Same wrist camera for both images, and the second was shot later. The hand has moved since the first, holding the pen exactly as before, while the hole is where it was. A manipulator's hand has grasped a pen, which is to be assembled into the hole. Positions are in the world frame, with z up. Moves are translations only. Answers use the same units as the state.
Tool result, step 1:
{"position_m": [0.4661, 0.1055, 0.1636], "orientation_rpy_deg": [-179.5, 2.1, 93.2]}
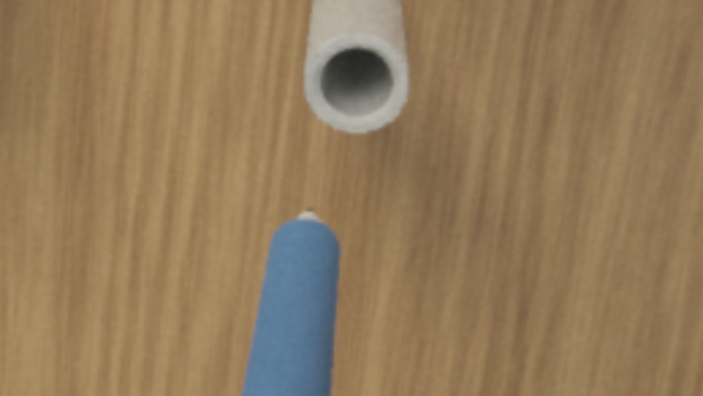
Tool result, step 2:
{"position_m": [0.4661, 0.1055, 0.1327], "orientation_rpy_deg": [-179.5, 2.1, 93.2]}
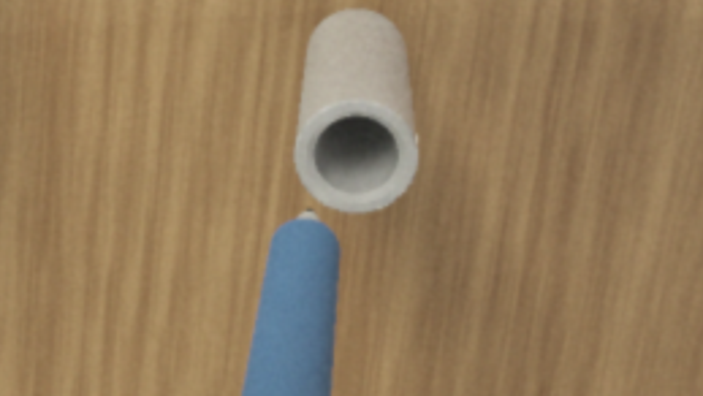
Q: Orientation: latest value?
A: [-179.5, 2.1, 93.2]
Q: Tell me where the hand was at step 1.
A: [0.4661, 0.1055, 0.1636]
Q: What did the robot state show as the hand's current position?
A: [0.4661, 0.1055, 0.1327]
